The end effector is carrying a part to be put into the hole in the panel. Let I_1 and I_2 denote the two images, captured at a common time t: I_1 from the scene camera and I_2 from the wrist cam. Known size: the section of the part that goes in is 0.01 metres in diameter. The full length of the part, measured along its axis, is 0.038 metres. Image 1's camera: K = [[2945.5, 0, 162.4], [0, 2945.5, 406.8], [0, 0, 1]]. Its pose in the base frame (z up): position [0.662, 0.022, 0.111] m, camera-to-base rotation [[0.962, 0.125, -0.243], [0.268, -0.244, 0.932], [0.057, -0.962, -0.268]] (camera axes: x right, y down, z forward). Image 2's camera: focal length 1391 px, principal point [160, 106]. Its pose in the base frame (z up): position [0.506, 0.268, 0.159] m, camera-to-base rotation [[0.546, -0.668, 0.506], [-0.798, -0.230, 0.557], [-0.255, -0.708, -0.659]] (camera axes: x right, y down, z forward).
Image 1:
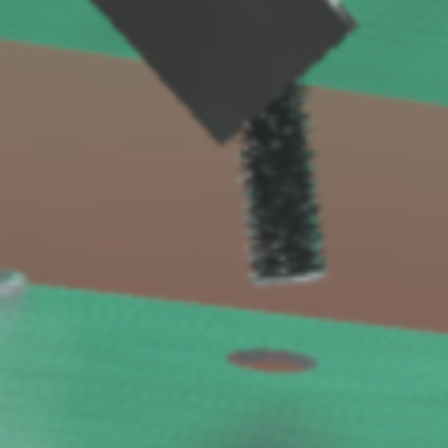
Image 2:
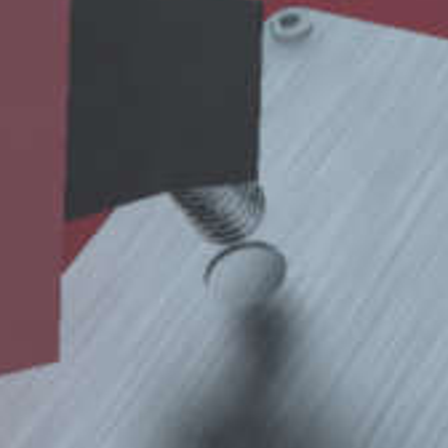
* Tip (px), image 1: [289, 278]
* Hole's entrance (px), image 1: [272, 360]
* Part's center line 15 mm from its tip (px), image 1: [276, 152]
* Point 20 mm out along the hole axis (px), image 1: [283, 196]
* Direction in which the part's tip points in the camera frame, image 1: [0.10, 0.99, 0.14]
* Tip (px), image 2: [231, 214]
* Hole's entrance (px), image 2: [245, 273]
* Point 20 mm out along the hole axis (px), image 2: [209, 168]
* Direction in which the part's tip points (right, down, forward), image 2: [0.42, 0.59, 0.69]
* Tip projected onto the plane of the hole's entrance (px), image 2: [249, 265]
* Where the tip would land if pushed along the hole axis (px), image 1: [283, 361]
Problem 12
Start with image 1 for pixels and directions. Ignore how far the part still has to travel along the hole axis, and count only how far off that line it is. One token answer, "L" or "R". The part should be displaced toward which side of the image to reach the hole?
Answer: L
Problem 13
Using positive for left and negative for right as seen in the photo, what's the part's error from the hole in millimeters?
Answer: -1 mm
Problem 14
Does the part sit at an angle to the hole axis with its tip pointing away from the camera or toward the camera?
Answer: Toward
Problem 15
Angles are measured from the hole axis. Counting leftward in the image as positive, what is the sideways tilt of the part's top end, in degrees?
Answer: 9.6°
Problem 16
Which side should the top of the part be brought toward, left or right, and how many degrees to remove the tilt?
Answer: Right, 9.6°
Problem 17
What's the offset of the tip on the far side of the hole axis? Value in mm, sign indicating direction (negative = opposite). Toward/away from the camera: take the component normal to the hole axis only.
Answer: 0
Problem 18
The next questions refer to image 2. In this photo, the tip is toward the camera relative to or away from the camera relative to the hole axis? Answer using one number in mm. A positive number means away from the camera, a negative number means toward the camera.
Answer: +1
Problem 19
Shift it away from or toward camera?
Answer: Toward
